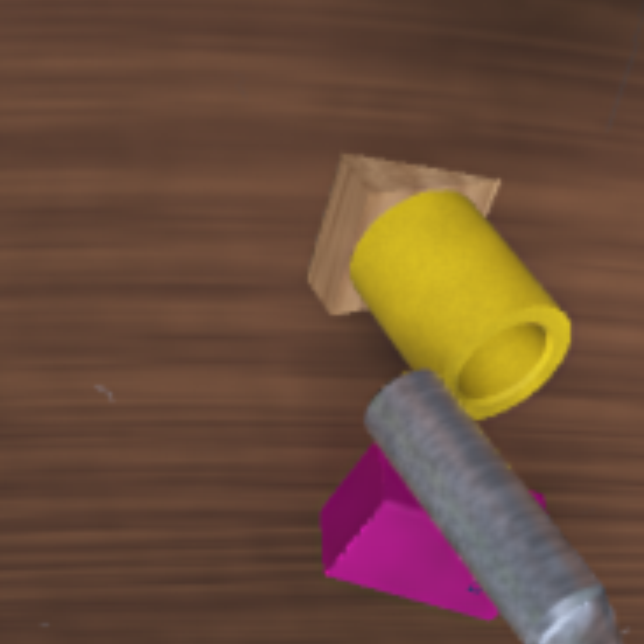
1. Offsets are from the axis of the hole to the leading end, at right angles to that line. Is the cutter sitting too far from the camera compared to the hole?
No
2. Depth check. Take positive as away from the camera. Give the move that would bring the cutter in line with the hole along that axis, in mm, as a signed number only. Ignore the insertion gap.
+19.3
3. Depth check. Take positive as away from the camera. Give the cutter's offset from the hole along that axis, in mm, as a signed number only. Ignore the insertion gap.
-19.3
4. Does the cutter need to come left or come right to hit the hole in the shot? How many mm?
Right, 13.9 mm
